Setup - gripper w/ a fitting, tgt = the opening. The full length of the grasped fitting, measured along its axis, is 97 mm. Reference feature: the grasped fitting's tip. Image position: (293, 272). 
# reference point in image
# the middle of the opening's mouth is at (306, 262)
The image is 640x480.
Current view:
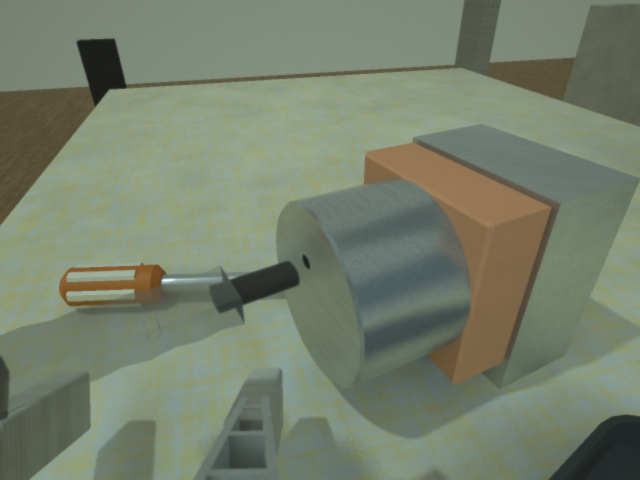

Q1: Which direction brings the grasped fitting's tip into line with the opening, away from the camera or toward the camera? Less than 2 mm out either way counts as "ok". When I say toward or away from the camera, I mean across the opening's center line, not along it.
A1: away

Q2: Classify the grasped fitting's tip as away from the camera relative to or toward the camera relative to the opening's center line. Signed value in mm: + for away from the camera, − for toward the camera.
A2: -51.4

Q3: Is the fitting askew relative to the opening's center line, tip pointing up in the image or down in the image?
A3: up

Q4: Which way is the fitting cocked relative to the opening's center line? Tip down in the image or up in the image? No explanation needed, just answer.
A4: up

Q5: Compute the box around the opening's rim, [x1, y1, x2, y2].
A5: [302, 254, 310, 269]

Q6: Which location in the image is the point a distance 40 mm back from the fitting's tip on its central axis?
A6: (30, 362)

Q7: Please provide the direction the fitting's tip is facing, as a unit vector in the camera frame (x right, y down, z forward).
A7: [0.87, -0.27, 0.42]

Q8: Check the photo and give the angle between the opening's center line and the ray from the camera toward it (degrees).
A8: 70°

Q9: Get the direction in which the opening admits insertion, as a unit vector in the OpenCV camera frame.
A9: [0.89, -0.25, 0.38]

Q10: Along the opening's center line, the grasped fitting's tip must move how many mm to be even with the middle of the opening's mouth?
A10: 21.3 mm

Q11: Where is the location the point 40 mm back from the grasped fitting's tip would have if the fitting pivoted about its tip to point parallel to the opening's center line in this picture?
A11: (31, 352)

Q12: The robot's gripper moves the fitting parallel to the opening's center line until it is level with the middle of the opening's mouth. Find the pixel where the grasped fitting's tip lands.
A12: (393, 242)
